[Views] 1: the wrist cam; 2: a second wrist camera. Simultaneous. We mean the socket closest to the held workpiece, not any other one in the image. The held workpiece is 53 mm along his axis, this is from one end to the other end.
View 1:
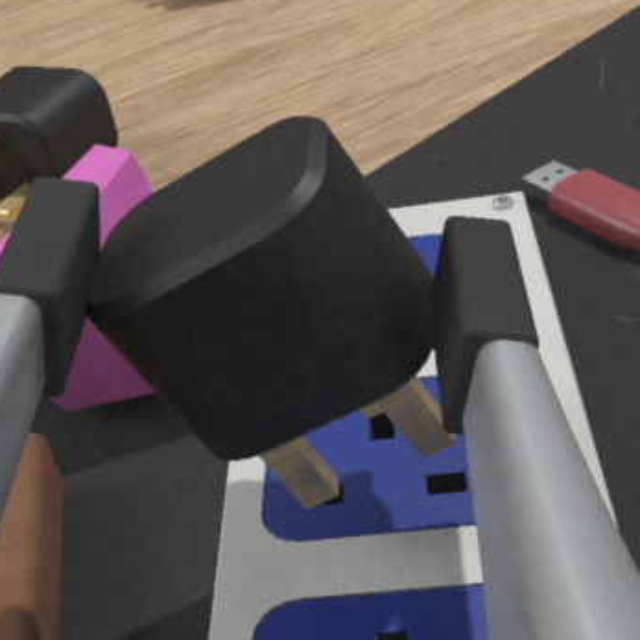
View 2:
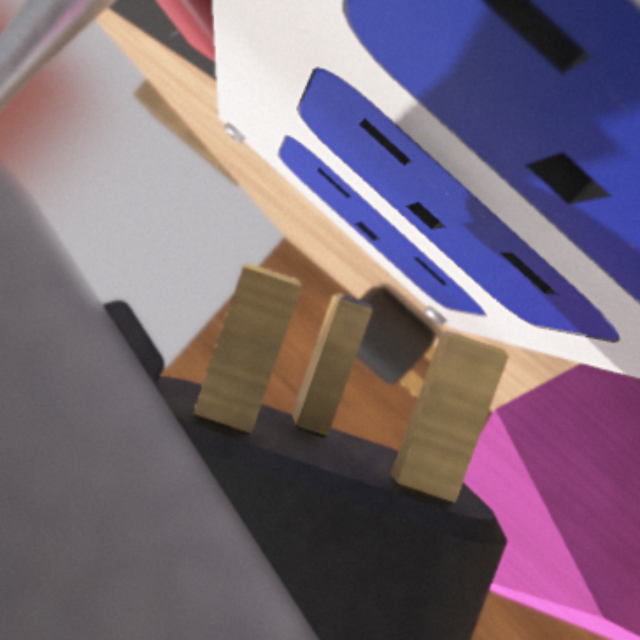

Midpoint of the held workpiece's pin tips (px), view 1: [378, 430]
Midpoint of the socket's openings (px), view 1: [382, 451]
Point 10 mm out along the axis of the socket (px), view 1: [375, 411]
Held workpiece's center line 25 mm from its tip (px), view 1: [298, 330]
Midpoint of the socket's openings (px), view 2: [438, 212]
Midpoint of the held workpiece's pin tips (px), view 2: [361, 301]
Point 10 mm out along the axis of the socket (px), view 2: [382, 273]
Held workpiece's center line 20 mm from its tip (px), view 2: [304, 466]
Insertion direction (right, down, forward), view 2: [0.67, -0.74, -0.07]
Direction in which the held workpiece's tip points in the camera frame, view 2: [0.32, -0.94, -0.08]
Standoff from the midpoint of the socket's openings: 15.0 mm
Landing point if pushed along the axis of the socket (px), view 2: [452, 201]
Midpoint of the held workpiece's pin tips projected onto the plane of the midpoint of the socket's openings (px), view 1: [390, 492]
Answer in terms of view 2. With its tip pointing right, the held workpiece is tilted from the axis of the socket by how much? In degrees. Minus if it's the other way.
-23
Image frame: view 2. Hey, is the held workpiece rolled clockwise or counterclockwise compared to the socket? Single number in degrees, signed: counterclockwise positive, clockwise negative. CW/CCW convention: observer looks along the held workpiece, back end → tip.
0
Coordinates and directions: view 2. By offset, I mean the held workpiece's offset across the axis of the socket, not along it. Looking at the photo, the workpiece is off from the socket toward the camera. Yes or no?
Yes
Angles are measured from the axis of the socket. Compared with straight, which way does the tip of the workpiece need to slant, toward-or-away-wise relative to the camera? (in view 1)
Away from the camera
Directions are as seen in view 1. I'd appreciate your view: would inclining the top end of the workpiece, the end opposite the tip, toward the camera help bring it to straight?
Yes
